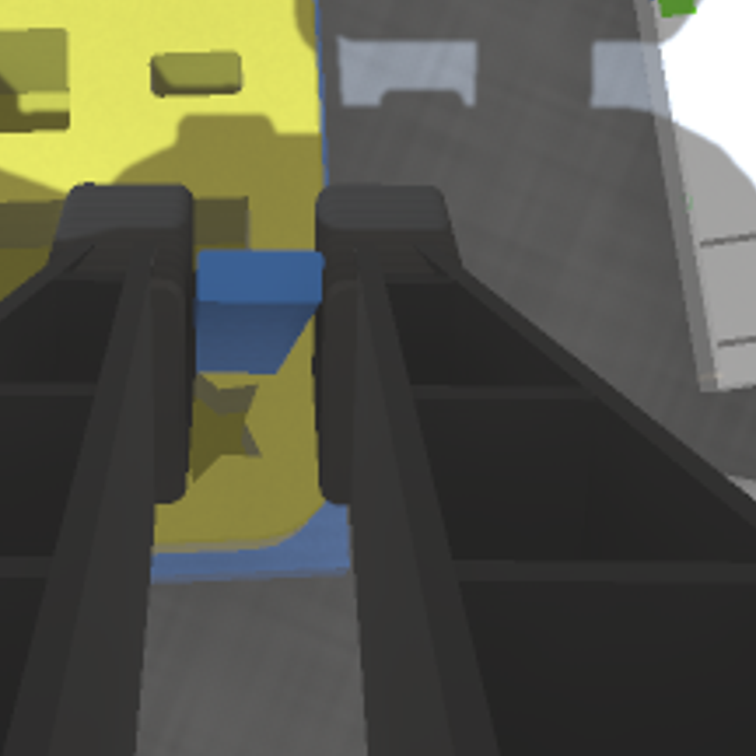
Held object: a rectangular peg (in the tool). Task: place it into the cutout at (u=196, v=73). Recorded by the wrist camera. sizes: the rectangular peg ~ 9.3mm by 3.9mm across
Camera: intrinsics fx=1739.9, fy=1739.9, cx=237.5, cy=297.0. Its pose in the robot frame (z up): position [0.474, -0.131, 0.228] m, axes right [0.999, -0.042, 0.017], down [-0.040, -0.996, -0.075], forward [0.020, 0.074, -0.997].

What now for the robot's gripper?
Swing the rectangular peg's rear end 2 degrees toward the top of the picture, pivoting on its tip. Turn it 3 degrees anticlockwise, as seen from its rear end. Shift the rectangular peg 4.3 mm to the left and 34.1 mm toward the top of the picture. Then push it straight in.
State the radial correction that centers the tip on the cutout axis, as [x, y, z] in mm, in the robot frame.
[-2.9, 34.0, -3.7]
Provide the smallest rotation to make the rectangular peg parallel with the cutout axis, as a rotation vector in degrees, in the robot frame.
[-2, -1, 0]
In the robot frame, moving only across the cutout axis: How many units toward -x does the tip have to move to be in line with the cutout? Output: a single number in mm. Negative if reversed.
2.9
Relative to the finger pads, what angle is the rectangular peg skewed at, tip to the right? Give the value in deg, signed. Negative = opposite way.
-3
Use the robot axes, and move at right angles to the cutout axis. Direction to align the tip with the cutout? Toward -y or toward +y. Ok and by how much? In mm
34.0 mm +y
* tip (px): (234, 354)
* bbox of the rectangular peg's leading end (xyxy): [190, 335, 279, 374]
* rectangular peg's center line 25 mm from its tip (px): (244, 325)
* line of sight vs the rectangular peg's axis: 6 degrees
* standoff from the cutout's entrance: 10.1 mm
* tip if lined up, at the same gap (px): (195, 45)
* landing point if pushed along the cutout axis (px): (233, 368)
